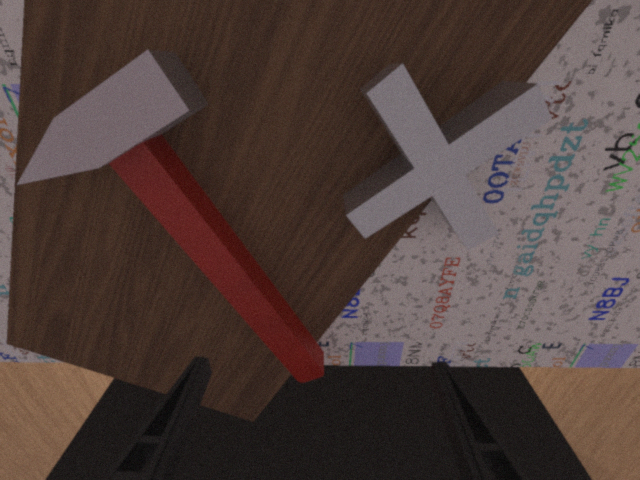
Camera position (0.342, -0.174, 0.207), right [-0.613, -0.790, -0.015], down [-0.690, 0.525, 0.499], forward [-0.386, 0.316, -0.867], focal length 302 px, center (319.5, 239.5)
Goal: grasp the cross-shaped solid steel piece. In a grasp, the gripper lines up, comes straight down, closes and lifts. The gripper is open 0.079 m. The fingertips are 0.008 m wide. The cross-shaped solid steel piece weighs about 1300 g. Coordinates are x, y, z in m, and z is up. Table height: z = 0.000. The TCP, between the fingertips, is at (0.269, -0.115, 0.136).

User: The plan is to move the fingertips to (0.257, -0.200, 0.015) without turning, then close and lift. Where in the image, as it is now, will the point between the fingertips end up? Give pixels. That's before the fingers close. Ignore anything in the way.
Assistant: (440, 160)

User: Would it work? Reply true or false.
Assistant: true
